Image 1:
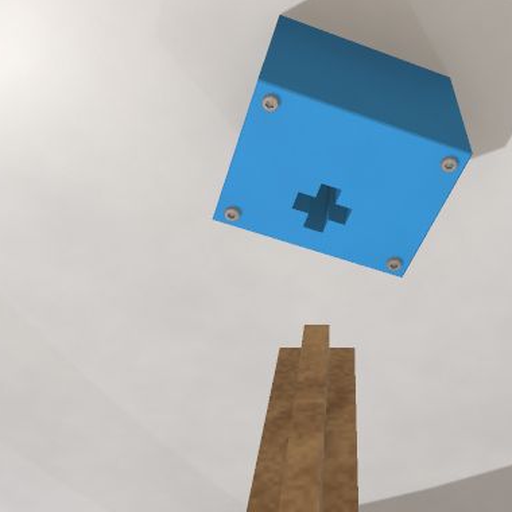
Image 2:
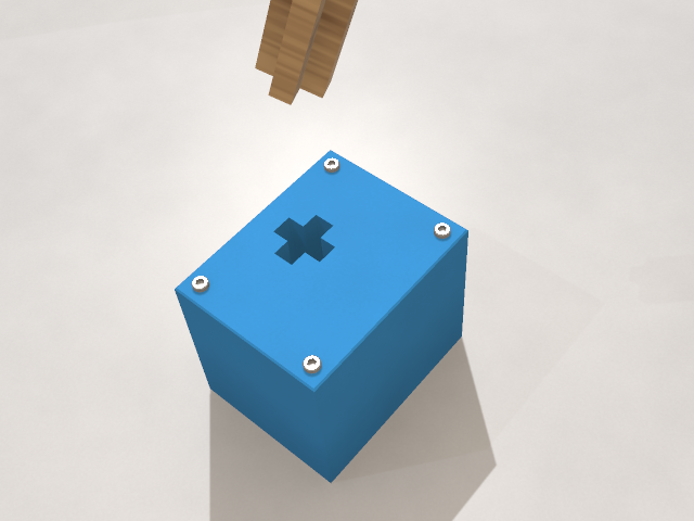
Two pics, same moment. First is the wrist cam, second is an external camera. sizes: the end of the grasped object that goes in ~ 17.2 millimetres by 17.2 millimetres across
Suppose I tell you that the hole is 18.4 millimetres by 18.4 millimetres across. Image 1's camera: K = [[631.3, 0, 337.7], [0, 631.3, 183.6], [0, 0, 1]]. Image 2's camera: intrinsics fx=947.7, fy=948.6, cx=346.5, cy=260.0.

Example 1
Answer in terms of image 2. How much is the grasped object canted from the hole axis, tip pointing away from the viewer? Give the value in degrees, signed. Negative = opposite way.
+10
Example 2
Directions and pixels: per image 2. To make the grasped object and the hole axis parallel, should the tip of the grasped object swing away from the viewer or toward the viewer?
toward
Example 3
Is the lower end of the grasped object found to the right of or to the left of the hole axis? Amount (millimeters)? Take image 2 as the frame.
3.6 mm right
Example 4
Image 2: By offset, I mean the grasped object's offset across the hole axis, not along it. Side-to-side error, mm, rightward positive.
3.6 mm
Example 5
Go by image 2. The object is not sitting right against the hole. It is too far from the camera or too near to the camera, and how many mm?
Too near to the camera, by 4.7 mm.
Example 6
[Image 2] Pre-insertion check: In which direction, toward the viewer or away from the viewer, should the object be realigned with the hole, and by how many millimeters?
Away from the viewer, 4.7 mm
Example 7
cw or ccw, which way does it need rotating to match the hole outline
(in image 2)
cw
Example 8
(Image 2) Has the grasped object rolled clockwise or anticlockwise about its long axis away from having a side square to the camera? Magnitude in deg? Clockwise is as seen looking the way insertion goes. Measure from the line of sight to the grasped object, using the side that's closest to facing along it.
10 degrees clockwise
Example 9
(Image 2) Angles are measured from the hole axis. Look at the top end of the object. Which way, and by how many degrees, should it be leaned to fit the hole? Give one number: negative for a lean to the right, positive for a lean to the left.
+16°
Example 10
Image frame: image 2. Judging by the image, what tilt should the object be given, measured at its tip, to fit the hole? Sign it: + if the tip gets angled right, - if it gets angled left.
16°
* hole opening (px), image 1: (321, 208)
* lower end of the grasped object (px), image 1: (317, 358)
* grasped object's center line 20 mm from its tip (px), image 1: (312, 410)
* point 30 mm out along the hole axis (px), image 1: (316, 269)
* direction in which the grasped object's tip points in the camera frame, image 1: [0.01, -0.25, 0.97]
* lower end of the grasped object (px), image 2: (293, 75)
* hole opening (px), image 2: (304, 239)
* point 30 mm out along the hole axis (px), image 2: (293, 170)
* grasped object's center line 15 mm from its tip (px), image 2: (305, 31)
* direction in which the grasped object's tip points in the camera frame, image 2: [-0.23, 0.48, 0.84]
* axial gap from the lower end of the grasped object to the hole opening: 67.2 mm
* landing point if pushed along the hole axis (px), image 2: (318, 249)
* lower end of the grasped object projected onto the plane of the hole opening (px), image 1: (329, 195)
